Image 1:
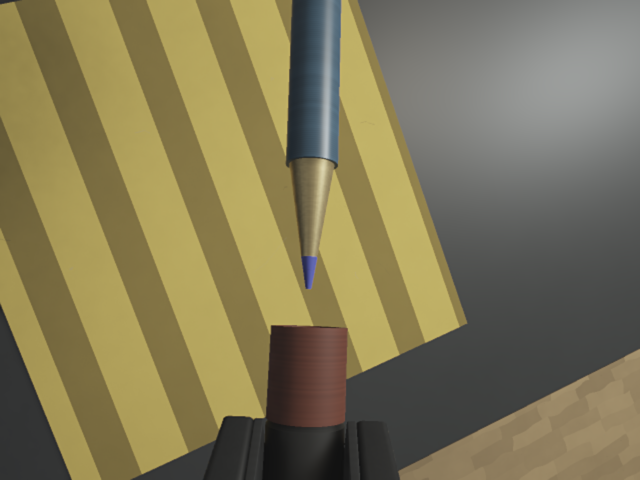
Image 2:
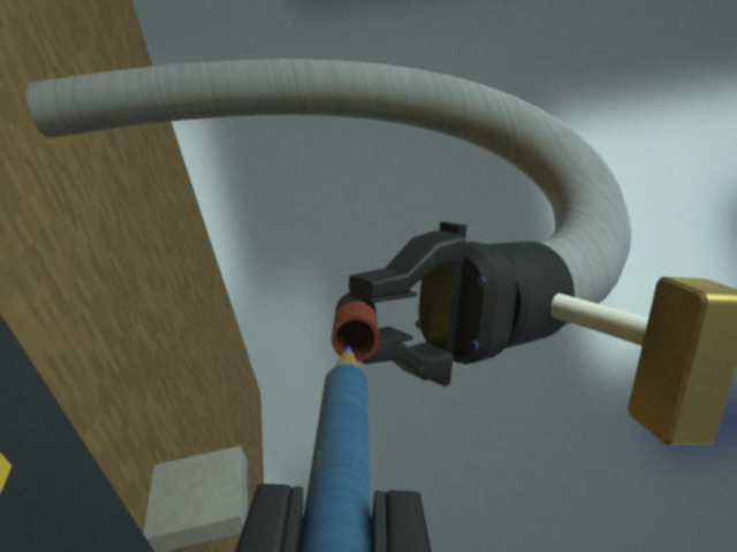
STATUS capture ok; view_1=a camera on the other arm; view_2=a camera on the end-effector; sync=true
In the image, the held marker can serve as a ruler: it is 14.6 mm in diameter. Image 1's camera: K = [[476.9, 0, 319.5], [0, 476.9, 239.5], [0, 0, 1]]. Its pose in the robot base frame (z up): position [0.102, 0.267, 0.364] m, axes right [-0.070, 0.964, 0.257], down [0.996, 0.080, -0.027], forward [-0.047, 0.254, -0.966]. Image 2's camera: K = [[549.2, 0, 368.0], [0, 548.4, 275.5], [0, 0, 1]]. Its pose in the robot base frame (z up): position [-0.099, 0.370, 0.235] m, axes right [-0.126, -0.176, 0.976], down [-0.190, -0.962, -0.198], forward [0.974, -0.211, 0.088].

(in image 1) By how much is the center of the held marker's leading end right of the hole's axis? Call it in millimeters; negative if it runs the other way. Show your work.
Leading end at [308, 289], hole at [309, 326]
Gap along the axis ≈ 9.8 mm
Pushed straight in, it lands at [306, 326]
Its miss has a component of 2.8 px left
Scale that way ≈ 3.83 px/mm
Offset = 2.8 / 3.83 = 0.7 mm
Final answer: -0.7
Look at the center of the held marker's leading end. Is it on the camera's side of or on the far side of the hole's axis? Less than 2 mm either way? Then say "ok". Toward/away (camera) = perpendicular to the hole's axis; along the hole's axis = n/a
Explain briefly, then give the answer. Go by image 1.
Image 1: leading end at [308, 289], hole at [309, 326]
Image 2: leading end at [348, 348], hole at [355, 338]
Let g be the gap along the axis, d the offset away from image 1's camera, and s the offset to the right in image 1
s ≈ -0.7 mm
In image 1 it looks 9.8 mm out along the axis: 1.0 g + 0.02 d = 9.8
In image 2 it looks -2.6 mm across the axis (right is positive): -1.0 d + 0.03 s = -2.6
Solving: g = 9.7 mm, d = 2.6 mm
Final answer: Far side
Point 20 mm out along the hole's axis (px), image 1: [312, 249]
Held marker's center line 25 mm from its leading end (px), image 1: [310, 197]
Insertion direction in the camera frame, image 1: [-0.04, 0.99, -0.16]
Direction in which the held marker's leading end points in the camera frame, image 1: [-0.03, 0.99, -0.16]
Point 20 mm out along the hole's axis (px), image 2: [354, 355]
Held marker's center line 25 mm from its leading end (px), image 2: [346, 373]
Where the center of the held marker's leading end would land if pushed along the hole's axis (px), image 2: [348, 340]
